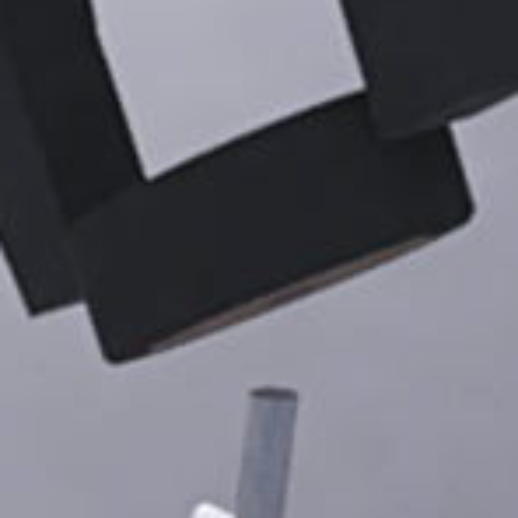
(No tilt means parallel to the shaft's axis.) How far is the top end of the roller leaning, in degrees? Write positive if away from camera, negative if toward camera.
+15°
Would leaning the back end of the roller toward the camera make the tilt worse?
No
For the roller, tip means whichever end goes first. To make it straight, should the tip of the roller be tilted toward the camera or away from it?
The tip should be tilted 15° away from the camera.
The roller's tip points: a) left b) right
b
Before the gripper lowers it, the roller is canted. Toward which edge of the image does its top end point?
Left
